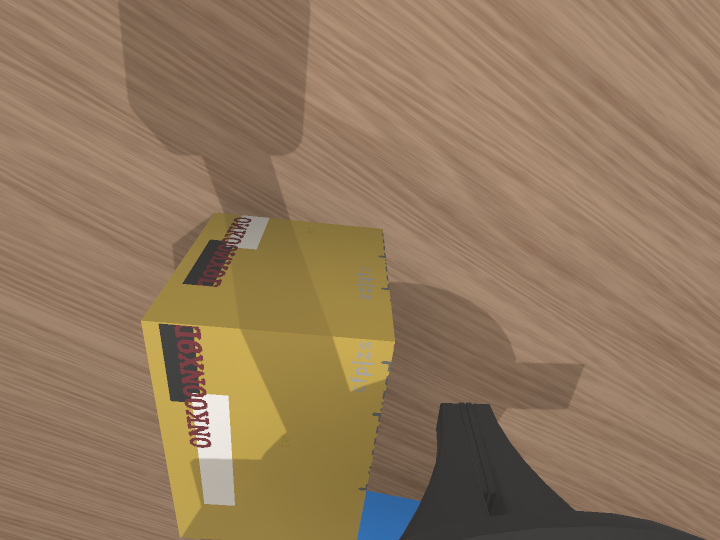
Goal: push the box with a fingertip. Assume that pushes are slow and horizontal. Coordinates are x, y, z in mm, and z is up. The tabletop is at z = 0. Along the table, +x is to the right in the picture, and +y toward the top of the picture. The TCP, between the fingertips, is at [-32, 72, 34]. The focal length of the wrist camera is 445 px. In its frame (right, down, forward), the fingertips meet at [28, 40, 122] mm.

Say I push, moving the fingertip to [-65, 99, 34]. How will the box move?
It slides, and turns counterclockwise by about 25° (seen from above).

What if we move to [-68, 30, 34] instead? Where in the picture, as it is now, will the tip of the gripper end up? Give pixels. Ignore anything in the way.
[333, 505]

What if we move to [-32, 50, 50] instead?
[464, 518]
